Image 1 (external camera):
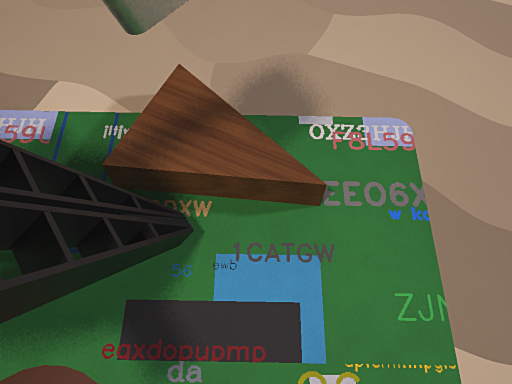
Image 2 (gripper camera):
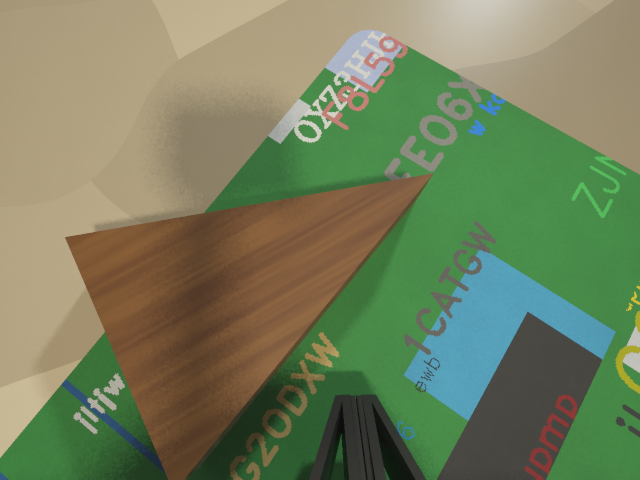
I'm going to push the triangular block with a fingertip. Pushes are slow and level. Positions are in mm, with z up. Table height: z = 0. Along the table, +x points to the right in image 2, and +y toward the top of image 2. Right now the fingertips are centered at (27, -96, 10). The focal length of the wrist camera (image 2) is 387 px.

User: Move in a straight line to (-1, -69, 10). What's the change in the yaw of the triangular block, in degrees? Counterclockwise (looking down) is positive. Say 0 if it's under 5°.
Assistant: 0

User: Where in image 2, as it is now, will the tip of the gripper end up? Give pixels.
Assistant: (254, 310)
